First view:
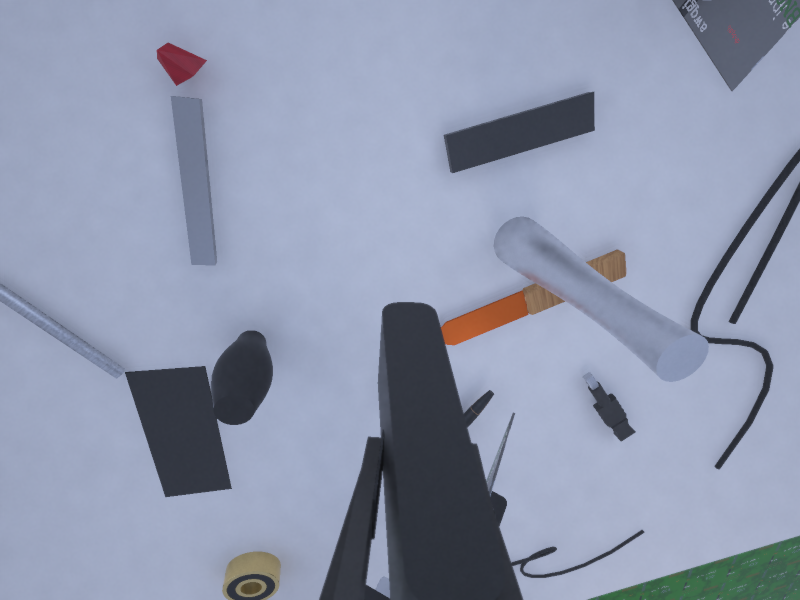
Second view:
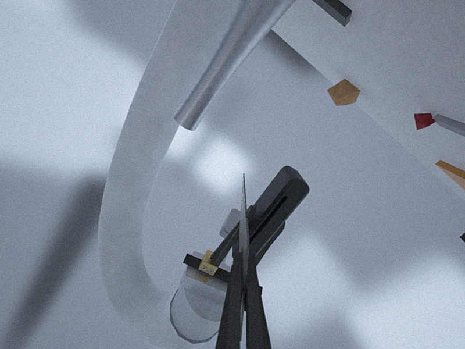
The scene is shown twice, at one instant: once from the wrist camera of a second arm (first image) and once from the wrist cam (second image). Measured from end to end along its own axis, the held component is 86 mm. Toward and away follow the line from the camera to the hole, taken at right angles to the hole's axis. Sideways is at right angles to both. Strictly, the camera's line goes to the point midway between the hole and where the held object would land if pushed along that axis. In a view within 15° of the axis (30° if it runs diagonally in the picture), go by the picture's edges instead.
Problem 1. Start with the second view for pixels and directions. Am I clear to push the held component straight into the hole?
No. Twist the held component 30.5 deg clockwise, as seen from its back end. Move the held component 17.0 mm right and 17.1 mm farther from the camera. Then slide it straight in.
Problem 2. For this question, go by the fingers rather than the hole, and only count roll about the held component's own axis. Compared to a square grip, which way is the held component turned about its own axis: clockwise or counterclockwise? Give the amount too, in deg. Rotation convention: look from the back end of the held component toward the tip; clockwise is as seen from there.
counterclockwise, 0.4 deg
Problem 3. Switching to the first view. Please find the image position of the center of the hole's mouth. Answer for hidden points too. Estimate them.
(425, 479)
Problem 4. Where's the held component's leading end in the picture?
(496, 470)
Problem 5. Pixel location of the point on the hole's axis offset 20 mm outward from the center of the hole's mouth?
(418, 511)
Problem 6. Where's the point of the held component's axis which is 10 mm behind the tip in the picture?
(489, 487)
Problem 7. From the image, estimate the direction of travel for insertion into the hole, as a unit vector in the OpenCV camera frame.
[0.07, -0.81, -0.58]
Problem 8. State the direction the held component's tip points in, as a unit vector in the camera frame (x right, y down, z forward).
[0.09, -0.81, -0.58]
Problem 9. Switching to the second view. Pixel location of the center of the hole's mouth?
(264, 223)
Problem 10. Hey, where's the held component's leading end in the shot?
(241, 206)
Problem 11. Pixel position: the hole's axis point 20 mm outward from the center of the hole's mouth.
(267, 237)
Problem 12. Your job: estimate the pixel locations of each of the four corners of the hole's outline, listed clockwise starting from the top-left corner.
(284, 195), (287, 197), (246, 248), (243, 247)
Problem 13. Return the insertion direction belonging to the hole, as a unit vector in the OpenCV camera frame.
[0.04, -0.31, 0.95]
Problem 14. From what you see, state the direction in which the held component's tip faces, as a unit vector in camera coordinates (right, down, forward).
[0.02, -0.32, 0.95]
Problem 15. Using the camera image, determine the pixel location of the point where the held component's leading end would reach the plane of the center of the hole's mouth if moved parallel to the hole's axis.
(241, 205)
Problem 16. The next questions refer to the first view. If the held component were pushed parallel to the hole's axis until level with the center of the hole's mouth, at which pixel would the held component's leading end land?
(497, 468)
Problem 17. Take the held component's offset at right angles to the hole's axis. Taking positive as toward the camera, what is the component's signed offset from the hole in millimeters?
-12.9 mm
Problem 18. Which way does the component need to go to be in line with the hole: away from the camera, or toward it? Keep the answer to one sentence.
It needs to go toward the camera.
